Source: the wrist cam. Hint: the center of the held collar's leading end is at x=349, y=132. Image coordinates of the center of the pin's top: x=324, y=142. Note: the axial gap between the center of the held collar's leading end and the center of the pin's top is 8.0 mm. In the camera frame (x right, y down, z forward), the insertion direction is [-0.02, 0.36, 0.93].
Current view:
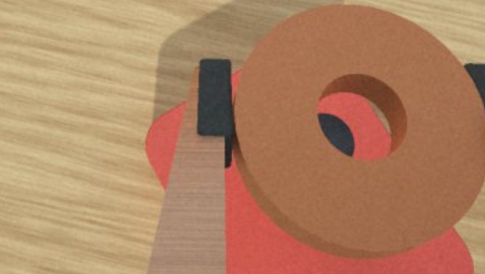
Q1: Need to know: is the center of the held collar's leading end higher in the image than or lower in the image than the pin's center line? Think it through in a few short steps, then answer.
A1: Leading end at x=349, y=132, pin at x=324, y=142
Gap along the axis ≈ 8.0 mm
Pushed straight on, it lands at x=340, y=138
Its miss has a component of 3.9 px up in the image
Scale that way ≈ 4.97 px/mm
Offset = 3.9 / 4.97 = 0.8 mm
So: higher
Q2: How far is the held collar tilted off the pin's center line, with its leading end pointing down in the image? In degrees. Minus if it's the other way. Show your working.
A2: Leading end at x=349, y=132
10 mm back along its center line: x=363, y=114
If it were straight, that would be at x=361, y=122
The difference has a component of 8.3 px up in the image
At about 5.62 px/mm, that's 8.3 / 5.62 = 1.5 mm
Its tail end leans asin(1.5 / 10) = 9° that way, so its leading end points down in the image
So: 9
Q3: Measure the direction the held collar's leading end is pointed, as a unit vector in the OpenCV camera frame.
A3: [-0.06, 0.49, 0.87]
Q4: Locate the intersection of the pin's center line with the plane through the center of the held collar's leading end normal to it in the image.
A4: x=332, y=136
